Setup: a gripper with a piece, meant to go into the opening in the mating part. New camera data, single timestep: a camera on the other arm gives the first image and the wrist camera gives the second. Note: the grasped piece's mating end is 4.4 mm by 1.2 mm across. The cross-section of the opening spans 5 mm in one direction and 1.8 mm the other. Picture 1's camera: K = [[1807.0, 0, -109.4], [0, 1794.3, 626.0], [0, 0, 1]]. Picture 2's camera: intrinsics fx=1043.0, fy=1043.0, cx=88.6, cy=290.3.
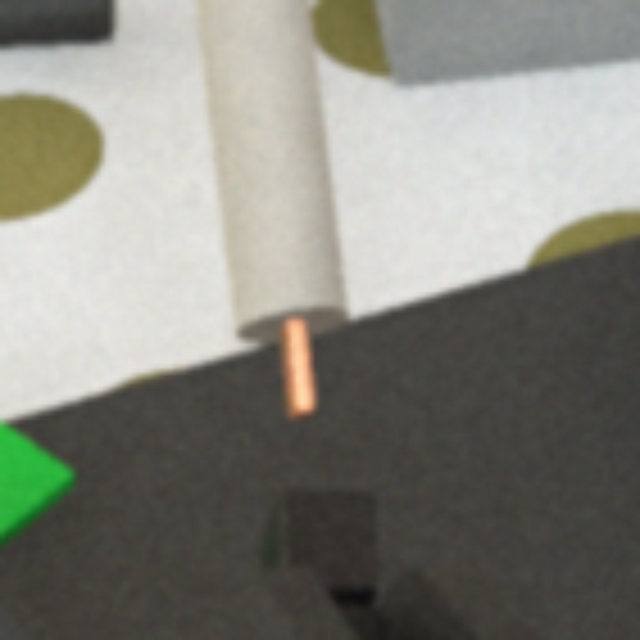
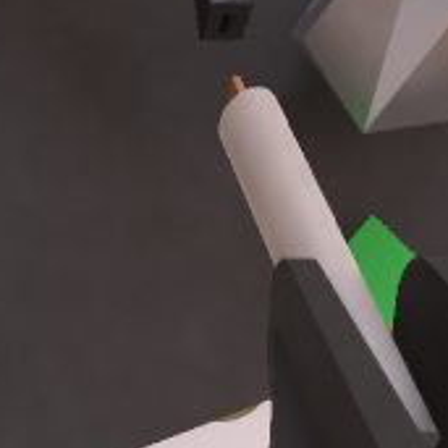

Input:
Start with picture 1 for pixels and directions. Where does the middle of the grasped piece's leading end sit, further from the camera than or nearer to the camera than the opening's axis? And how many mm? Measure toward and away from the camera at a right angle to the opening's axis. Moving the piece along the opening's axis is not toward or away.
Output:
further, 1.8 mm
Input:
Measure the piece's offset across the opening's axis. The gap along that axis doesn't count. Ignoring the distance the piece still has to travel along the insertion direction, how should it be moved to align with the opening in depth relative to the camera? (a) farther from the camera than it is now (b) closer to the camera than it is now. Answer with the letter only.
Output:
b
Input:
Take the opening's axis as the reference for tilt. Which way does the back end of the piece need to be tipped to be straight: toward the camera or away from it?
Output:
The back end needs to be tipped away from the camera.
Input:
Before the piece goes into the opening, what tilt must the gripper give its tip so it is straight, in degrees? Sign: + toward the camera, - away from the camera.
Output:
+20°
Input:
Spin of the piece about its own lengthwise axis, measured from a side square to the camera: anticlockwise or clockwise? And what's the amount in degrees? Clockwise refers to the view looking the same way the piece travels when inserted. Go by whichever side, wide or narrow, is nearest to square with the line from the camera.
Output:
Unclear from this view: probably between 12 degrees clockwise and 27 degrees anticlockwise. I'd look again from closer, or from another side.
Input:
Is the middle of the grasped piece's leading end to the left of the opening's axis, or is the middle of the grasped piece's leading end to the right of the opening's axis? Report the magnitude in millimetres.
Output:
left, 0.5 mm
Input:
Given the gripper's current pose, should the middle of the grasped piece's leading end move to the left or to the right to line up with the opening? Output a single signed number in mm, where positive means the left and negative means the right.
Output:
-0.5
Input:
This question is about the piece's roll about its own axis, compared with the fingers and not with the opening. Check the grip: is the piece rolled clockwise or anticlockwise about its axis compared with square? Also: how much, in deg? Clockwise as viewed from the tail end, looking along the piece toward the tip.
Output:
Unclear from this view: probably between 15 degrees clockwise and 18 degrees anticlockwise. I'd look again from closer, or from another side.
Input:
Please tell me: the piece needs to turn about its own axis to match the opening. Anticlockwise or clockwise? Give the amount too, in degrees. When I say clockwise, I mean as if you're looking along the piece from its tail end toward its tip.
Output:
Hard to tell from this view: probably between 22 degrees clockwise and 10 degrees anticlockwise. I'd look again from closer, or from another side.
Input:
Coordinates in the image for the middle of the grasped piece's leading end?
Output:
(302, 414)
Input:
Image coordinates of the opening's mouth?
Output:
(314, 516)
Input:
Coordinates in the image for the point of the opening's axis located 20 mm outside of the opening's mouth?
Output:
(302, 298)
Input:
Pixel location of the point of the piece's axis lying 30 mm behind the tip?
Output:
(258, 57)
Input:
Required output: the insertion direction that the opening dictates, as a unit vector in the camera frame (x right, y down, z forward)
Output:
[-0.04, 0.92, -0.38]
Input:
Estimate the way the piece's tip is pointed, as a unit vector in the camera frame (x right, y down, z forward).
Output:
[0.10, 0.99, -0.07]
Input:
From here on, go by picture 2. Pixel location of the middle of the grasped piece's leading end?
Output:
(233, 86)
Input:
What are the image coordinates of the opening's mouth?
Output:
(226, 23)
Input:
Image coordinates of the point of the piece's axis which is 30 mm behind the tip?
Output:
(299, 231)
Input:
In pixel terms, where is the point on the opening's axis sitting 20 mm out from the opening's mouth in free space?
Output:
(242, 139)
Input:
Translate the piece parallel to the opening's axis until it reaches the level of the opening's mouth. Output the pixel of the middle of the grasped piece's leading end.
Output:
(225, 30)
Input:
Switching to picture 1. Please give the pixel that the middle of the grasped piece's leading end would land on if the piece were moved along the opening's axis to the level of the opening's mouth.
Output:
(308, 526)
